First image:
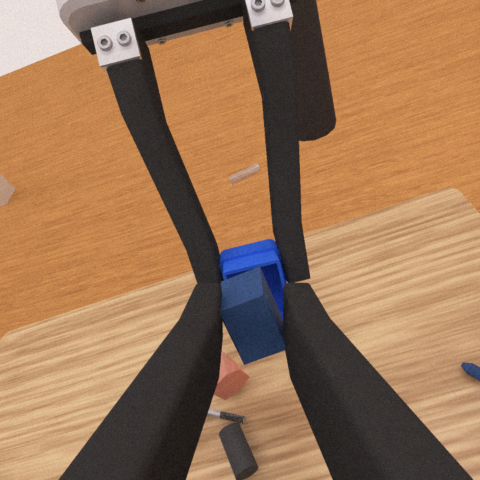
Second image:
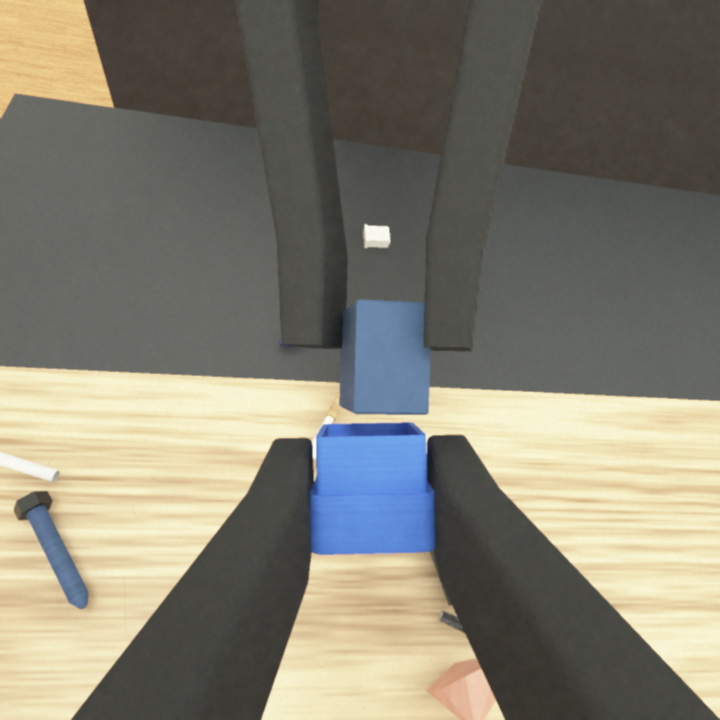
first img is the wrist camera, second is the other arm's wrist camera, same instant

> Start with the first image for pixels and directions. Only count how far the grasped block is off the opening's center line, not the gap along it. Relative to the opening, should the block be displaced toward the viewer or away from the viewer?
Away from the viewer
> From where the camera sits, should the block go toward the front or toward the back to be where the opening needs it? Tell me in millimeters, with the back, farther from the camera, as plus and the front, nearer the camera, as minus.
+3.3 mm
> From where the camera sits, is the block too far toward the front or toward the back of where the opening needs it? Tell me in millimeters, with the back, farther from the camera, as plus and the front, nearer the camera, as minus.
-3.3 mm
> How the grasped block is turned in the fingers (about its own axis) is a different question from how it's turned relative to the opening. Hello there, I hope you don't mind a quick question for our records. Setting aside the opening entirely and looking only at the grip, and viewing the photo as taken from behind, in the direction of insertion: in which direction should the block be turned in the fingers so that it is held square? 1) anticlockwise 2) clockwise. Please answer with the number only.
2
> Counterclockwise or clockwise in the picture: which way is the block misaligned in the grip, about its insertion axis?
counterclockwise
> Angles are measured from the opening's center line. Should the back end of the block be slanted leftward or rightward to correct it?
It should be slanted rightward.
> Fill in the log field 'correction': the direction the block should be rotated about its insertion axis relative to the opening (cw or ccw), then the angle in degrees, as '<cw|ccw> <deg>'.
cw 9
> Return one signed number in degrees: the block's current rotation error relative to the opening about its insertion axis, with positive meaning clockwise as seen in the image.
-9
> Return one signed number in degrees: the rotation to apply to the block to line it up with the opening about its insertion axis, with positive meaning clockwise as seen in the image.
9
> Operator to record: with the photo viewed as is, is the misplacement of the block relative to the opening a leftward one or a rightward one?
Leftward
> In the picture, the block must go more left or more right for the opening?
More right
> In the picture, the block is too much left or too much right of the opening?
Too much left
